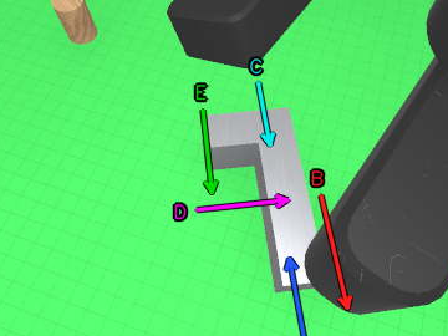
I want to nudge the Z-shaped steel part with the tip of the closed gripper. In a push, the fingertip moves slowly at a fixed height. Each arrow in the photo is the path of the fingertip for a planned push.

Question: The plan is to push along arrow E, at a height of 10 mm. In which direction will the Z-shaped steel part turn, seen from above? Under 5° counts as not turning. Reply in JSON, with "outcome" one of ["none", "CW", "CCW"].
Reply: {"outcome": "CCW"}
